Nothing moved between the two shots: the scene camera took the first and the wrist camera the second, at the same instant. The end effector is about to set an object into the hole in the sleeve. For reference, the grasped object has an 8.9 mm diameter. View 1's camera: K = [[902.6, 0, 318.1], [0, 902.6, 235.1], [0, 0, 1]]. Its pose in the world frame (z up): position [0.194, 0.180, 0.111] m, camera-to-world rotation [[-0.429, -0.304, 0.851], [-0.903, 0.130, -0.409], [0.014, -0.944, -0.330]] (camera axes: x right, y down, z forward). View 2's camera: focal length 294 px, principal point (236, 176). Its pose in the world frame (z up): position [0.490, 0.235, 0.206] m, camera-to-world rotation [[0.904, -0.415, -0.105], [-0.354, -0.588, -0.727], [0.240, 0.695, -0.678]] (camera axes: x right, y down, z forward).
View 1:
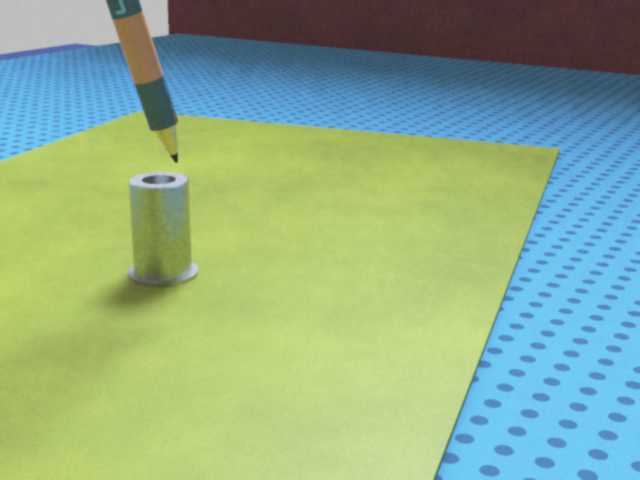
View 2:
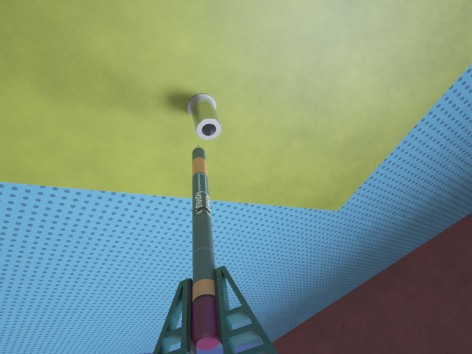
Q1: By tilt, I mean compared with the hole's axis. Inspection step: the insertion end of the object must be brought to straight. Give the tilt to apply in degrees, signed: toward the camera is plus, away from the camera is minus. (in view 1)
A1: 5°
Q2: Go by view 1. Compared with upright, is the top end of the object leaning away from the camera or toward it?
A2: toward
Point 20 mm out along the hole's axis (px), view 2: (214, 147)
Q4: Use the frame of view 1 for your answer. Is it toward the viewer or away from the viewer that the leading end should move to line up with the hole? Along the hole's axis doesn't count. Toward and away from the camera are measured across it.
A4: Away
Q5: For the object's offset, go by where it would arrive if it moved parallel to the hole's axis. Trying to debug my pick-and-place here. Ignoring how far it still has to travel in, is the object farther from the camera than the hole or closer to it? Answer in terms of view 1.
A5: Closer
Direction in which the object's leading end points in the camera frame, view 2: [-0.13, -0.51, 0.85]
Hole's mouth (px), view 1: (158, 179)
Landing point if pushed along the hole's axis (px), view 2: (196, 139)
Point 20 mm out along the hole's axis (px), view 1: (156, 117)
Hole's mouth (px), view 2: (208, 129)
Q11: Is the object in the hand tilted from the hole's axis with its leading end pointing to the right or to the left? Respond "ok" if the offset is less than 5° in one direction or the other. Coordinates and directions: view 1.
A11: Right
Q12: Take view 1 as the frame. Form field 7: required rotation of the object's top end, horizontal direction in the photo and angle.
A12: Right, 15°
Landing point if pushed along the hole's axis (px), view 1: (177, 187)
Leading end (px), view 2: (198, 145)
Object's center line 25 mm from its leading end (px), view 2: (199, 161)
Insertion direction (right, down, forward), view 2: [-0.24, -0.69, 0.68]
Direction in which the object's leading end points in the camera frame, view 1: [0.23, 0.87, 0.43]
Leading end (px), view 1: (176, 162)
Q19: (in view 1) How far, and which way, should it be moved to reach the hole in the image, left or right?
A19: 5.7 mm left
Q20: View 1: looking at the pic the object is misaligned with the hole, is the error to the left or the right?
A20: to the right
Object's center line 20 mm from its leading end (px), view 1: (156, 101)
